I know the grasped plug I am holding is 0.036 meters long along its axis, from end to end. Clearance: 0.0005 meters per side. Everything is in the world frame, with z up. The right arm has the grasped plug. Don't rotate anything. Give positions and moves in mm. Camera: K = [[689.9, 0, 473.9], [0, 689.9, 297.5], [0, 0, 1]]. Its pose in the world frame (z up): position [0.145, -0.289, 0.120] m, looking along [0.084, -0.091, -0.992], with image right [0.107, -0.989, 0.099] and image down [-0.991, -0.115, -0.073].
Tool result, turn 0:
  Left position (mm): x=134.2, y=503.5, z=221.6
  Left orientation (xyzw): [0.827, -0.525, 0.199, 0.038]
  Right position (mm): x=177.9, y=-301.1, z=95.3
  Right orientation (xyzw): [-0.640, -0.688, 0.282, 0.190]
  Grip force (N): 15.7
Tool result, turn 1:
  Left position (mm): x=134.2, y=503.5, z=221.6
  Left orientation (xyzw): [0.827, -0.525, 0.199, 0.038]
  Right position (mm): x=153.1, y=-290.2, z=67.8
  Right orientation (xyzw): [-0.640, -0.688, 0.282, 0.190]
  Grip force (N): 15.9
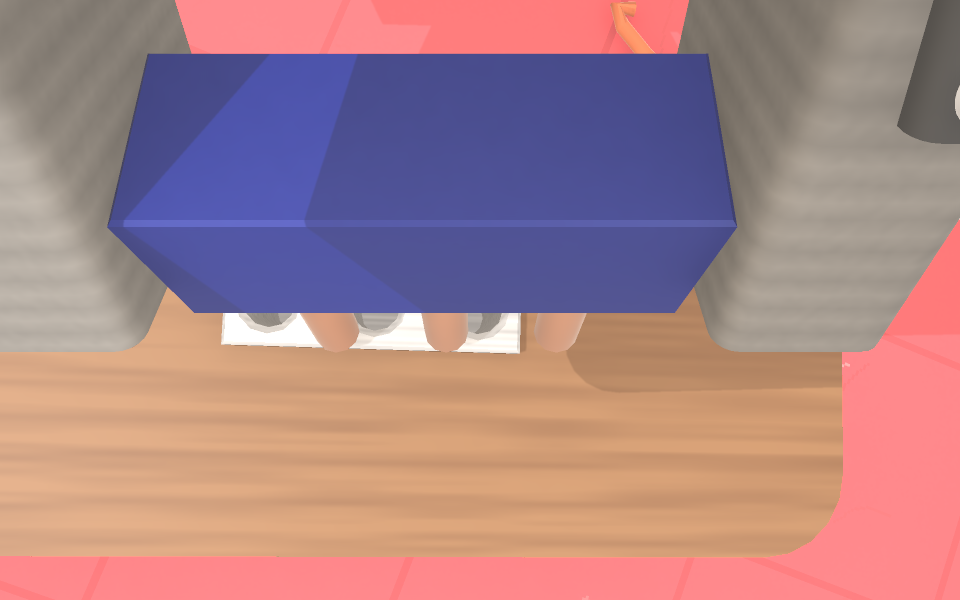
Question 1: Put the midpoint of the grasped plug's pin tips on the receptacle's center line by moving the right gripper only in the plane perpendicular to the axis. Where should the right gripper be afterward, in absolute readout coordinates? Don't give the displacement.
x=155.3, y=-281.9, z=67.8
